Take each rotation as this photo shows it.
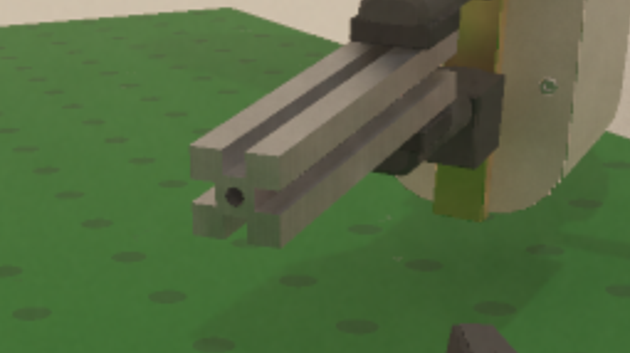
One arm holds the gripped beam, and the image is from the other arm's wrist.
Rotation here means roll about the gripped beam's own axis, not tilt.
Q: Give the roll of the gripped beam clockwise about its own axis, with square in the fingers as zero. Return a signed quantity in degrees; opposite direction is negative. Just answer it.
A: -2
